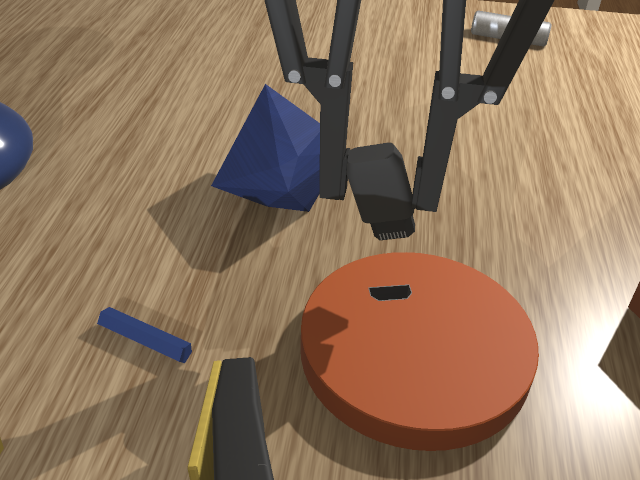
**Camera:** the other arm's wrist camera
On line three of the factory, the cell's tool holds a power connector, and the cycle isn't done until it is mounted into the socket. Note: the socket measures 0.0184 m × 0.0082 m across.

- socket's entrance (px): (390, 292)
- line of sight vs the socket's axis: 46°
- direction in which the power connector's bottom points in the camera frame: [0.28, 0.71, 0.64]
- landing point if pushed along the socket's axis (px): (387, 282)

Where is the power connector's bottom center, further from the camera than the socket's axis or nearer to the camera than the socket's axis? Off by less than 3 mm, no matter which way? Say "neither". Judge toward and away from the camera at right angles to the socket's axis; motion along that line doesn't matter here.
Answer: further

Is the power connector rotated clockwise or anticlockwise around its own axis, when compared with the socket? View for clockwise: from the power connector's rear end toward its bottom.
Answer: clockwise

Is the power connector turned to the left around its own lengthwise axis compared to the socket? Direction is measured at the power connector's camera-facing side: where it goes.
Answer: yes

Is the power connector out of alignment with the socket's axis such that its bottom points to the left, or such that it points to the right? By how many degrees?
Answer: 18° right

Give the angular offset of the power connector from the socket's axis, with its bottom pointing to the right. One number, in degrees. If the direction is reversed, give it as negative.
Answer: 18

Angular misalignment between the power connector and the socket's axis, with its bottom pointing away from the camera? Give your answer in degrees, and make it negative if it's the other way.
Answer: 5

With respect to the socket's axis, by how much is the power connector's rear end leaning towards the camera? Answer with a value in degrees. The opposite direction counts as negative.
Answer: 5

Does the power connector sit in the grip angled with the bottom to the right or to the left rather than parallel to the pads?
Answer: right
